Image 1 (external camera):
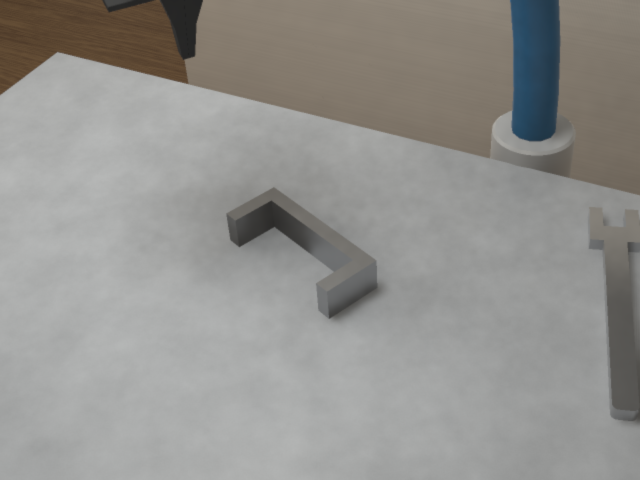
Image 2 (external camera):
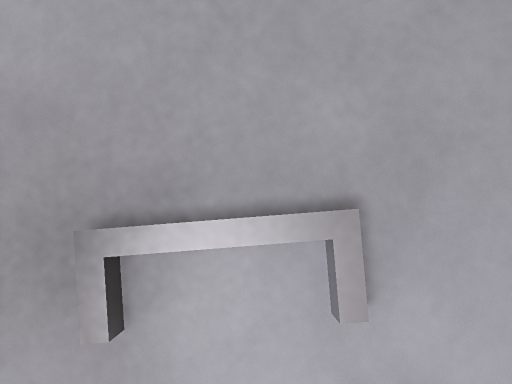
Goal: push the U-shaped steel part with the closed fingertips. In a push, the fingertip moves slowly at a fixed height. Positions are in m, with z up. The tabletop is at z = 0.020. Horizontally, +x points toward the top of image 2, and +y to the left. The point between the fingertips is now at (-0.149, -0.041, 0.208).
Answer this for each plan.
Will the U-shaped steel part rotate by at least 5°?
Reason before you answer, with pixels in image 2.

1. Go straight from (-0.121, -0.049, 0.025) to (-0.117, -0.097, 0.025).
Center of mass: (220, 253)
Path: (27, 268) to (110, 261)
Looking along the push, its line passes 0.001 m right of the center of mass.
That leaves almost no lever to turn it.
Answer: No.
